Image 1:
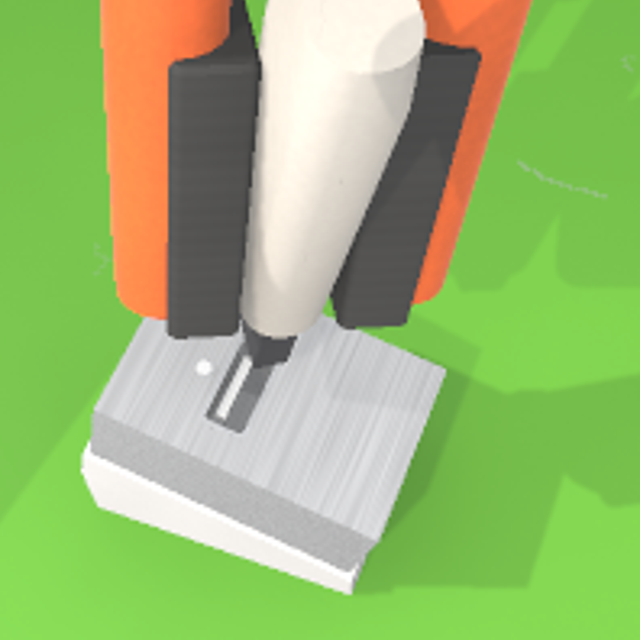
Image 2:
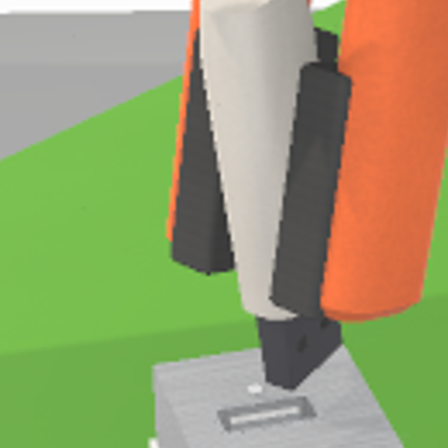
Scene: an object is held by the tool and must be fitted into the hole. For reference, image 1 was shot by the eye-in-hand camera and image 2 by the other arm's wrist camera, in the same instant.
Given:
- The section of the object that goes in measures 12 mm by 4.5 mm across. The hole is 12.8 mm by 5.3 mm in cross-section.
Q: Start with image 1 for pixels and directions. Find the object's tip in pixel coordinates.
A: (258, 322)

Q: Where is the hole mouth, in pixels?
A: (242, 386)

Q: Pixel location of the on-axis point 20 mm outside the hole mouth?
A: (275, 298)

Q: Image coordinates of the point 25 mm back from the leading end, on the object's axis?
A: (291, 212)

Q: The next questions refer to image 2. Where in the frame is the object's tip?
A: (305, 364)

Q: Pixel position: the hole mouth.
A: (266, 413)

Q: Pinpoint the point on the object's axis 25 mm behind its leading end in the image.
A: (281, 201)

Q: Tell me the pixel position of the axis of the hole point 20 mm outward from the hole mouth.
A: (266, 285)

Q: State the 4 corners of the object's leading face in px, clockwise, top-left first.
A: (265, 384), (316, 336), (344, 344), (293, 393)

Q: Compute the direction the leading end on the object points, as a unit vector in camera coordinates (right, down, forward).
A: [0.12, 0.75, 0.65]

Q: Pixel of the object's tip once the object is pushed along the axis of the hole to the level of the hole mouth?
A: (304, 401)

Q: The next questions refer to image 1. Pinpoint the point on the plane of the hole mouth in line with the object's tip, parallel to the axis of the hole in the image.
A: (249, 347)

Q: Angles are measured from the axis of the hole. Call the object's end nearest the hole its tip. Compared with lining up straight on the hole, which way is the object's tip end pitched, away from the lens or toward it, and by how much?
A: Away from the lens, 8°

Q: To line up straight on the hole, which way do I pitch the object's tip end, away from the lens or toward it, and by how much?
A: Toward the lens, 8°

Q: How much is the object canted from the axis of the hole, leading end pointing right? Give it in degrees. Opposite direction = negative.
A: 1

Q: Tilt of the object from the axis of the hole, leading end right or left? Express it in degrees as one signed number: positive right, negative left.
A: 1

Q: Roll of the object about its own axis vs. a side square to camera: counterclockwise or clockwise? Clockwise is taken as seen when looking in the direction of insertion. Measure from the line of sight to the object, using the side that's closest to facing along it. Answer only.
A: Counterclockwise

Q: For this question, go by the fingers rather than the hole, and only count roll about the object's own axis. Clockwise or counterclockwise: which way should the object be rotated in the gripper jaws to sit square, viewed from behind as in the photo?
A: Clockwise

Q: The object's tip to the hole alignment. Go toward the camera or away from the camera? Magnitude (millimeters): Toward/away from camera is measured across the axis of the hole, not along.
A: 6 mm toward

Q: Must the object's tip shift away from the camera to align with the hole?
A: No

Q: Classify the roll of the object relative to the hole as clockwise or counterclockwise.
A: Counterclockwise

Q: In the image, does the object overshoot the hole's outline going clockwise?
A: No.
